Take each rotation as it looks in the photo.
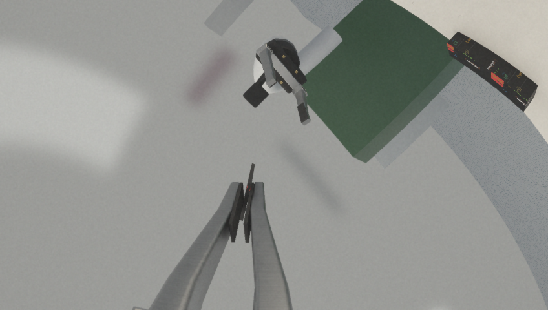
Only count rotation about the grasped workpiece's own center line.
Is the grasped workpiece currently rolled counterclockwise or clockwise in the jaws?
Clockwise
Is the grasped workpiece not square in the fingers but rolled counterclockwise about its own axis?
No
